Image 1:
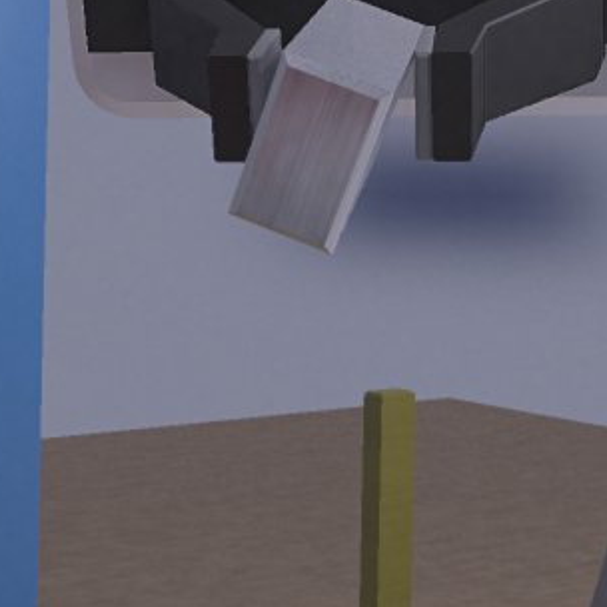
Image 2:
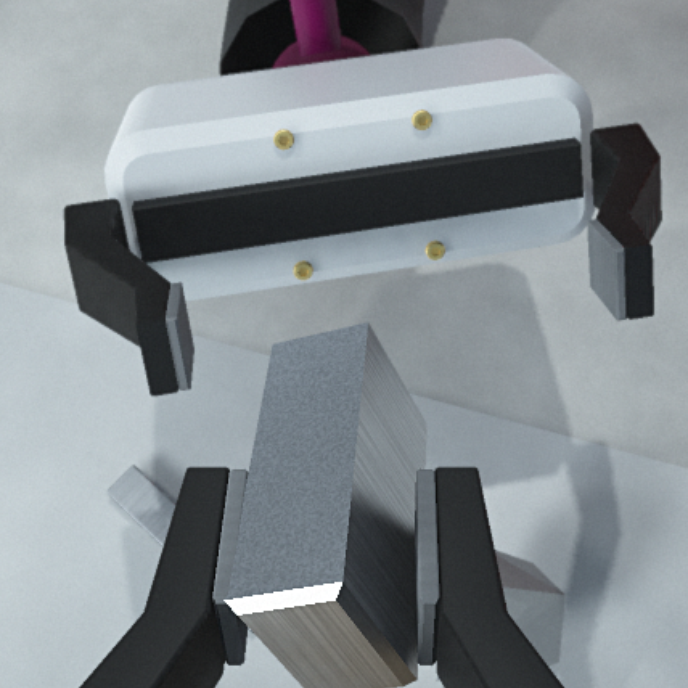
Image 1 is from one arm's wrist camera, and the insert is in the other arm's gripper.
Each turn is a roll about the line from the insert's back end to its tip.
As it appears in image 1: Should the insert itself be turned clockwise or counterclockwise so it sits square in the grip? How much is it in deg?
Counterclockwise, 22 degrees

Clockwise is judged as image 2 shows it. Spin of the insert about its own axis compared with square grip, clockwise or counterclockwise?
Counterclockwise

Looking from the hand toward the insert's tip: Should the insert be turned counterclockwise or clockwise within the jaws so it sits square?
Clockwise
